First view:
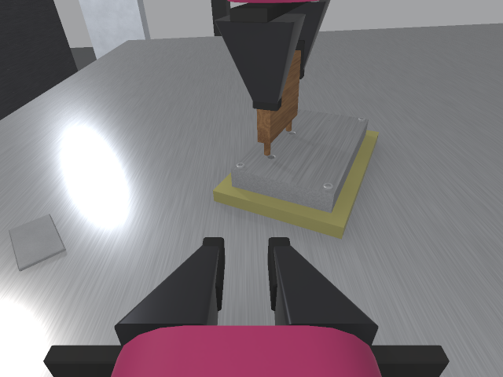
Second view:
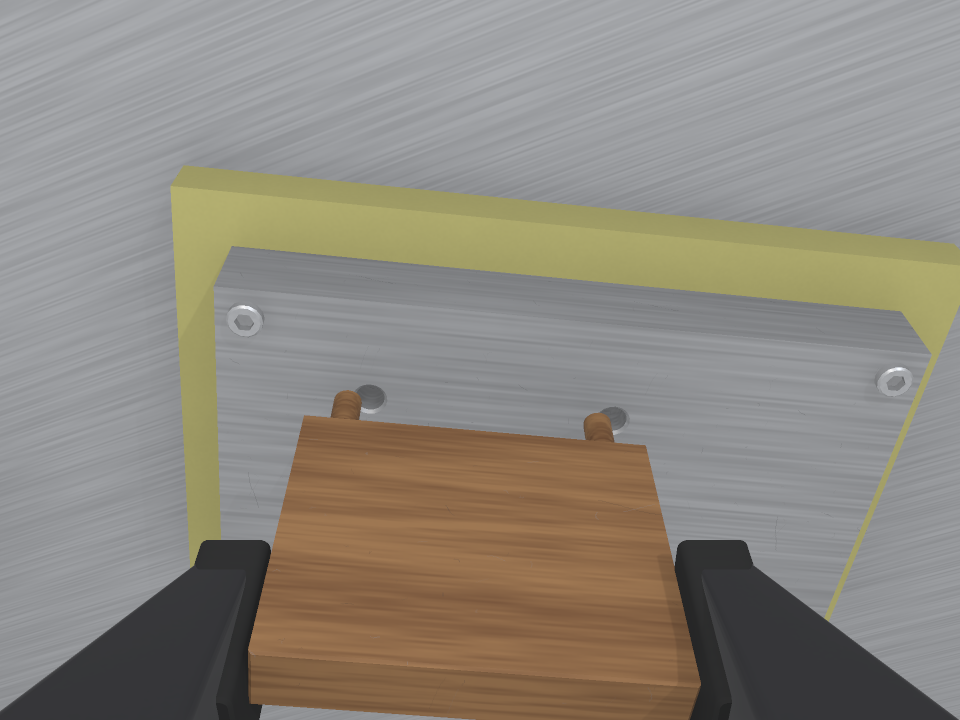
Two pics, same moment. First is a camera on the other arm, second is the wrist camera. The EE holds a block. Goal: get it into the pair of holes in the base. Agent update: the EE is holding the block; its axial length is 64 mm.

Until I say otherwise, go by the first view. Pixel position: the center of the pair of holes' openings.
(282, 144)
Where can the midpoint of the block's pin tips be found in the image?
(278, 141)
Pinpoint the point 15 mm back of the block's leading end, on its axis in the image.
(278, 124)
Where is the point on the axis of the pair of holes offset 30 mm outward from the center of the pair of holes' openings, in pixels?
(283, 109)
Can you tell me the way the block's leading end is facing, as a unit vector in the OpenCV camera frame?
[0.04, 0.81, 0.58]
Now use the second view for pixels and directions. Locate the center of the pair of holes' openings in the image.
(491, 410)
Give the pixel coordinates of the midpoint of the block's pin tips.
(473, 410)
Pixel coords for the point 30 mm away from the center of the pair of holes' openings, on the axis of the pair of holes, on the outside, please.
(494, 516)
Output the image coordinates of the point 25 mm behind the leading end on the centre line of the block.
(473, 500)
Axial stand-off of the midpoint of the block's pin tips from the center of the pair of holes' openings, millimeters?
3.5 mm
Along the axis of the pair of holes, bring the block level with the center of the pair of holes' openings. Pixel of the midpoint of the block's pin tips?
(473, 400)
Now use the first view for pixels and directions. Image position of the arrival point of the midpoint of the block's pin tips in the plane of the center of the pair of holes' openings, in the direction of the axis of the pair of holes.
(278, 145)
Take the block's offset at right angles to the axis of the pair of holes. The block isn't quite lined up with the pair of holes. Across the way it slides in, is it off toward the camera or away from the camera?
toward
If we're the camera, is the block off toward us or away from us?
toward us
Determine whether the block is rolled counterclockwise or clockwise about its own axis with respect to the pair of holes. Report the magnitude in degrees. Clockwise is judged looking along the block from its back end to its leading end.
0°
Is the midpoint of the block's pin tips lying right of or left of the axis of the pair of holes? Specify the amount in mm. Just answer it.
3.1 mm left
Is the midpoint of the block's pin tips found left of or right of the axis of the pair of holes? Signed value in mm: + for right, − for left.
-3.1
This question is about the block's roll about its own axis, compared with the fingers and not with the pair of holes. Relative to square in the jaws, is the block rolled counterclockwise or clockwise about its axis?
Clockwise
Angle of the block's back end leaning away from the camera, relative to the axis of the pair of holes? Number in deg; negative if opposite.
0
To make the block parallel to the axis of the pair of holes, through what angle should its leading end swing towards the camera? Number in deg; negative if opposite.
0
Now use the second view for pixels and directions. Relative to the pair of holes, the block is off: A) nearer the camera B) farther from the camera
A
